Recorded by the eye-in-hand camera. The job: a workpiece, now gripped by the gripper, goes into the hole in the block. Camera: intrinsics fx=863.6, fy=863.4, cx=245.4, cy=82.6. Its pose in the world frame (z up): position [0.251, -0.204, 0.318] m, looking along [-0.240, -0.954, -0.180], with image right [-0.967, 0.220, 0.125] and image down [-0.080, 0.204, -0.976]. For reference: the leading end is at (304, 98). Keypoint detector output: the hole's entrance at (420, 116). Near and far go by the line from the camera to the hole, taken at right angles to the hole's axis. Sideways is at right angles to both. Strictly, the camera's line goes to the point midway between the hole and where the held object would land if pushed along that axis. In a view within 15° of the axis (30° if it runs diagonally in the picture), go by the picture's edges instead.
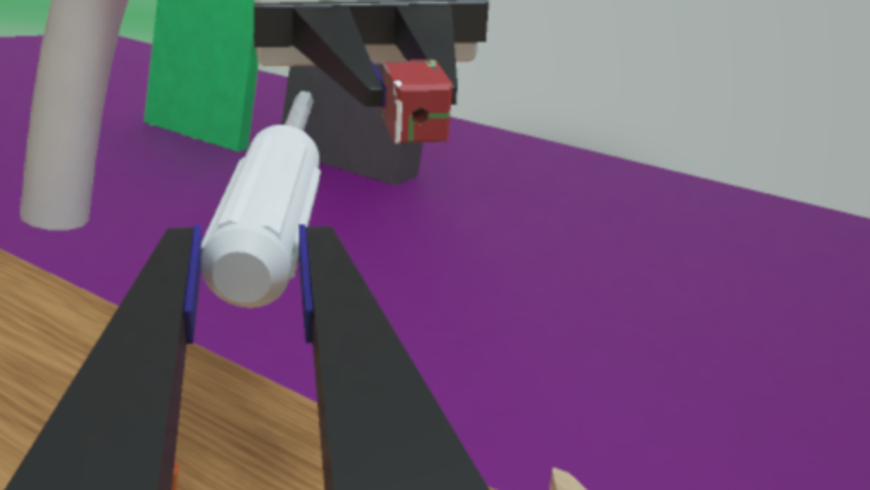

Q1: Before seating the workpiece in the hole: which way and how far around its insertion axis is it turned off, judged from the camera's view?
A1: counterclockwise 18°
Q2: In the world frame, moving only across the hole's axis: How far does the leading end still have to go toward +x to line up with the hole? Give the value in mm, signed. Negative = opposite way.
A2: -36.9
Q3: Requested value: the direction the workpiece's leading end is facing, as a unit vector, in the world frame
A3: [-0.38, -0.91, 0.19]
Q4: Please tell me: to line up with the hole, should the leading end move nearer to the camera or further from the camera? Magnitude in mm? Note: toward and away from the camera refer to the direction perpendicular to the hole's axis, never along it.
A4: Further, 23.9 mm
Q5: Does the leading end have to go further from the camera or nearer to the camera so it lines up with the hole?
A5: Further
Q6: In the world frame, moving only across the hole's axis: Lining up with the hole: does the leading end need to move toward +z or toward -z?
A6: -z
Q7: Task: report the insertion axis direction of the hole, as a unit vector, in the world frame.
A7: [-0.18, -0.97, 0.16]
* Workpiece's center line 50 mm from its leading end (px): (277, 175)
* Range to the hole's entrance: 26.6 cm
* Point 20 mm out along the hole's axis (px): (435, 142)
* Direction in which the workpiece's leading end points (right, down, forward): [0.19, -0.34, 0.92]
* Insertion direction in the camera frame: [-0.02, -0.34, 0.94]
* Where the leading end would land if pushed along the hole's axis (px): (301, 83)
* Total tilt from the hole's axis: 12 degrees
